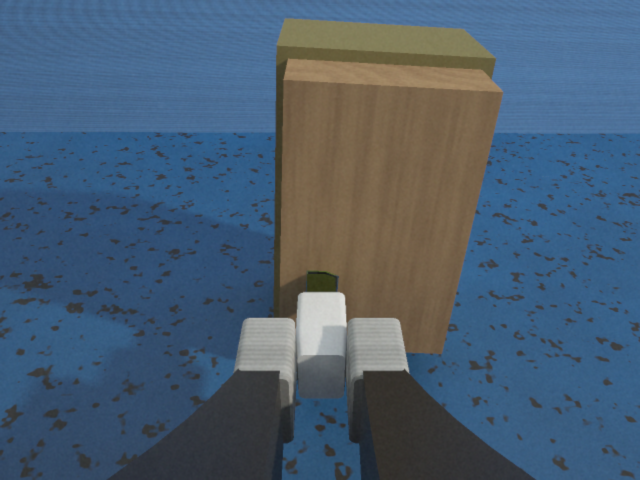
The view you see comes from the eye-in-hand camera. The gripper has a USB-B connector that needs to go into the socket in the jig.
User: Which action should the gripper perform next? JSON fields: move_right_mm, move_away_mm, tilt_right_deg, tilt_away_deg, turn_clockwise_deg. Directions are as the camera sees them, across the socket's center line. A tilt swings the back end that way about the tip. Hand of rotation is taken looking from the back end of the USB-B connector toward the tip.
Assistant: {"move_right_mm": 0.2, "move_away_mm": -0.1, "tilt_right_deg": 0, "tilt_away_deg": 0, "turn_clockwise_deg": 3}
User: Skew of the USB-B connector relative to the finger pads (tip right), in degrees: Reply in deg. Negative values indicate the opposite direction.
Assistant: 0
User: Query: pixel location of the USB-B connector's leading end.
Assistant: x=321, y=285
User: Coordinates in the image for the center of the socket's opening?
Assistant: x=322, y=285
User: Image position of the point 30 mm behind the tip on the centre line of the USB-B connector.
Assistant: x=321, y=367
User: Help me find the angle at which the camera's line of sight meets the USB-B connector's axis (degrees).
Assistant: 36°
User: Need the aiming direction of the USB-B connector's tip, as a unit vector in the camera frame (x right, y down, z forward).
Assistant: [0.00, -0.54, 0.84]
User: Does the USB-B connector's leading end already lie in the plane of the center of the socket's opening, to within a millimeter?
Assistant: Yes
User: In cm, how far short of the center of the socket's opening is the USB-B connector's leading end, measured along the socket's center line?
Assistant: 0.02 cm
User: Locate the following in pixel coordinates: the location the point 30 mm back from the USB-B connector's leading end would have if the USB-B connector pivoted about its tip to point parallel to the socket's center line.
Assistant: x=321, y=367
